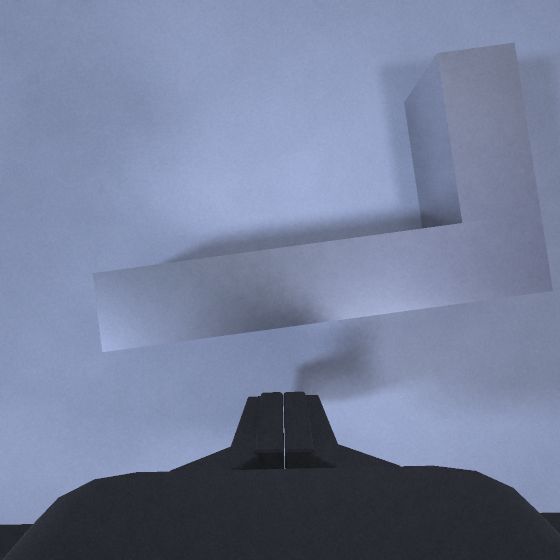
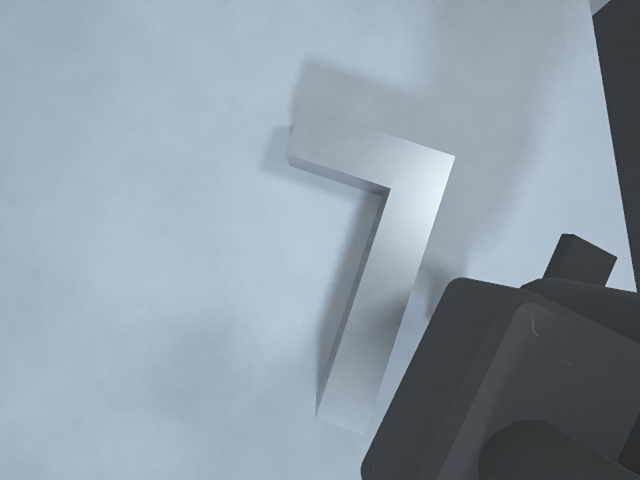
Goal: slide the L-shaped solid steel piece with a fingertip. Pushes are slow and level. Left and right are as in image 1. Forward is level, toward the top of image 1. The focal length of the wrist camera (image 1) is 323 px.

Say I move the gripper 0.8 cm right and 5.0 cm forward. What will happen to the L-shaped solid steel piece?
It slides, and turns clockwise by about 15° (seen from above).

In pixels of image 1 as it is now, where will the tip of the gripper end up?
(307, 261)

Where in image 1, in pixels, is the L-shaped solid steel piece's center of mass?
(358, 245)

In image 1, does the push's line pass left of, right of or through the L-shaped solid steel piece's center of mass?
Left of it
